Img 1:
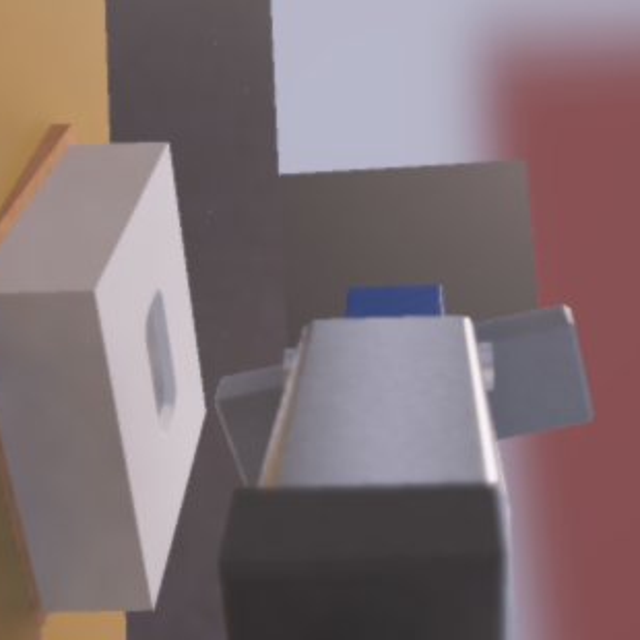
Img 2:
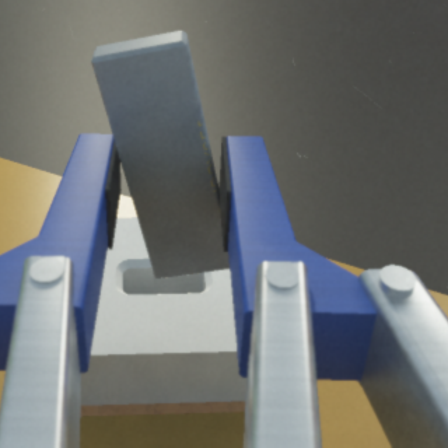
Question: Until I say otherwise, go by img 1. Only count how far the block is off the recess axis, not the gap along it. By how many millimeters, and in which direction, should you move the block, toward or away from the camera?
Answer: 3.7 mm away from the camera
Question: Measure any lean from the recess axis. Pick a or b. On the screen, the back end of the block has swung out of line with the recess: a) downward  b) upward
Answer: b
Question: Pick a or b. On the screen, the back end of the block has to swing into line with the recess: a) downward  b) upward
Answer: a
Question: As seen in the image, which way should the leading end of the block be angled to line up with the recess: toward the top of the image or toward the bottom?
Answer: top
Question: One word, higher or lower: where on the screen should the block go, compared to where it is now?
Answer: higher
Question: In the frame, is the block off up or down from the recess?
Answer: down
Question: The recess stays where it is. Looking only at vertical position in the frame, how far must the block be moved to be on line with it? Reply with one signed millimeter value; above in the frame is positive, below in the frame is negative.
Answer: +10.7 mm
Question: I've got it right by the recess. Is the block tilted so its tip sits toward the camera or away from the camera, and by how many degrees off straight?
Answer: Tip away from the camera, 7°
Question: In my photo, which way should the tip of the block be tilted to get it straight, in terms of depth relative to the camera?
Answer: Toward the camera
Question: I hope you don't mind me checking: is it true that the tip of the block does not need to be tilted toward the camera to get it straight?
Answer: No
